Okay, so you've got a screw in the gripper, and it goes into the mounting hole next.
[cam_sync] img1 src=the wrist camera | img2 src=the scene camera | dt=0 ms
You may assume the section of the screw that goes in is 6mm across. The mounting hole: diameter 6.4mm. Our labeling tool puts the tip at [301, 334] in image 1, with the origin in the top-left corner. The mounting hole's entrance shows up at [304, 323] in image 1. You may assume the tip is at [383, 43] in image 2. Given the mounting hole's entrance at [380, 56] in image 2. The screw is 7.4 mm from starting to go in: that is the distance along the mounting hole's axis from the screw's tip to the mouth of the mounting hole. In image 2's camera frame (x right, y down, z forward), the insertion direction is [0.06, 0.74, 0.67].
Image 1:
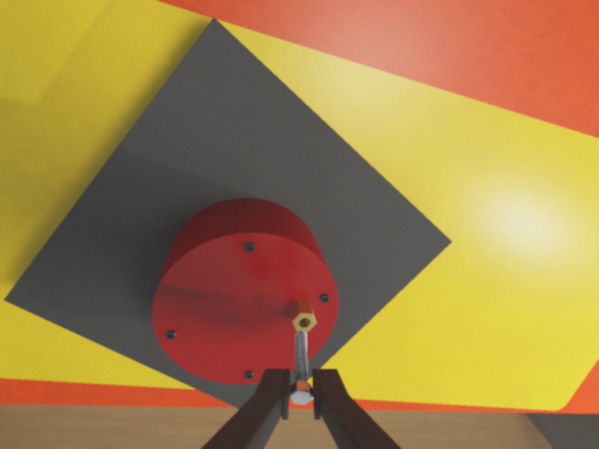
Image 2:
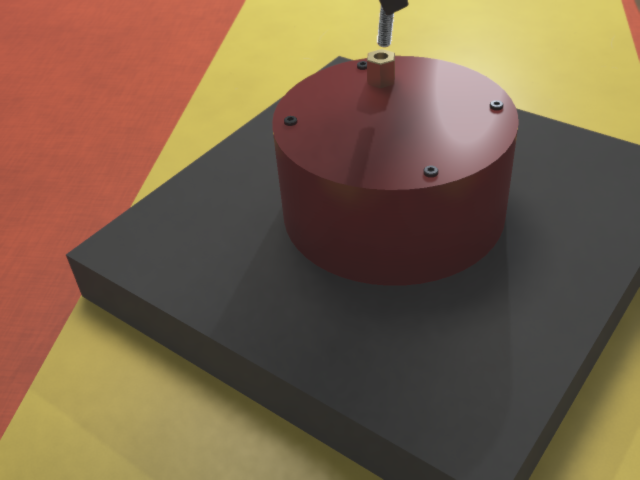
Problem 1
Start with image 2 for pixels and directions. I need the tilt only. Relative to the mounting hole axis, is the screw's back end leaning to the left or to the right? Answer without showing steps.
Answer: Right

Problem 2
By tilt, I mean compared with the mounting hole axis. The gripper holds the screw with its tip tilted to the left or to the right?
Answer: The tip is tilted to the left.

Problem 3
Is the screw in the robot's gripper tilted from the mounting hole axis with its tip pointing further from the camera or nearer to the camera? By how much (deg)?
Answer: 9° further

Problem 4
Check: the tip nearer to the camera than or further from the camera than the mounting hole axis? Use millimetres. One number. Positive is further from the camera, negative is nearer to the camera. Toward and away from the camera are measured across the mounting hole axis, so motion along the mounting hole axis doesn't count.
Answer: -3.0

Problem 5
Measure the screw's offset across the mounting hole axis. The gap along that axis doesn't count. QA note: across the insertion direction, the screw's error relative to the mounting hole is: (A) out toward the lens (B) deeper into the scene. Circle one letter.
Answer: A
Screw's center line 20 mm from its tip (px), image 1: [301, 365]
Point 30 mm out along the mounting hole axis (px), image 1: [316, 365]
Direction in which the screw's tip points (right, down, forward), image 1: [0.00, -0.46, 0.89]
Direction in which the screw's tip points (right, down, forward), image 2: [-0.02, 0.63, 0.78]
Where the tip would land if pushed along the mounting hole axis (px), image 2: [384, 59]
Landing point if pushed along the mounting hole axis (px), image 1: [298, 324]

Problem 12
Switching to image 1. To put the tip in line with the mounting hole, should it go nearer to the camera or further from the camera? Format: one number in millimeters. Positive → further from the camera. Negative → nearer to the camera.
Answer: -0.2

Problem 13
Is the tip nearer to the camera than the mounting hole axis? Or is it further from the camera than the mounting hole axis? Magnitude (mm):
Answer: 0.2 mm further
